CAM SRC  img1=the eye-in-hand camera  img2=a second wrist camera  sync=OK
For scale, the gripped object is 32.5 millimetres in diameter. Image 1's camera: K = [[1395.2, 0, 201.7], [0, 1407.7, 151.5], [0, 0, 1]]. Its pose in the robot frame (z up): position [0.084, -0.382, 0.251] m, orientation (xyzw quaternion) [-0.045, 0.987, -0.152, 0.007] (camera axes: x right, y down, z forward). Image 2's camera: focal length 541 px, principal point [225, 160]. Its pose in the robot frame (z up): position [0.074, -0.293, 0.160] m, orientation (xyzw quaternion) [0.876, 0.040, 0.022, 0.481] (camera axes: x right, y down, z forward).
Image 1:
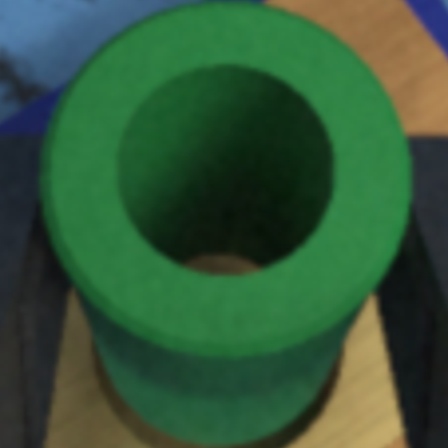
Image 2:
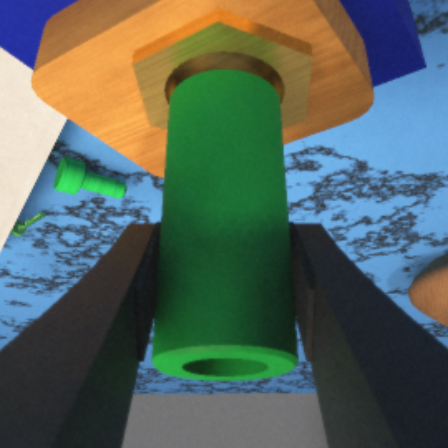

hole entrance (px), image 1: [218, 338]
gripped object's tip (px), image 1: [217, 324]
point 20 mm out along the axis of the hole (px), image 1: [219, 310]
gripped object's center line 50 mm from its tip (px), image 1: [222, 233]
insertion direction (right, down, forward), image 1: [0.00, 0.30, 0.95]
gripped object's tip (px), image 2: [224, 106]
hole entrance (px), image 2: [224, 94]
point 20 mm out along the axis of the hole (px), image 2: [224, 150]
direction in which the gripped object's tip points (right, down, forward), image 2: [0.00, -0.84, 0.54]
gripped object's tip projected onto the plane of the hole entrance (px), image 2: [224, 96]
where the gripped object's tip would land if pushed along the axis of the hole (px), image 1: [217, 329]
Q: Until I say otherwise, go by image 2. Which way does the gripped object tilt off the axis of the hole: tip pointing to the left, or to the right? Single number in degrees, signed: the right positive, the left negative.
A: 0
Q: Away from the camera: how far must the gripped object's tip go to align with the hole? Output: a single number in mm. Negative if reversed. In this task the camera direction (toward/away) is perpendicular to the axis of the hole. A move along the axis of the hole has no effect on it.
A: -1.3
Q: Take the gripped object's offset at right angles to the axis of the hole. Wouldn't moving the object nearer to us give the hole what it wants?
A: Yes
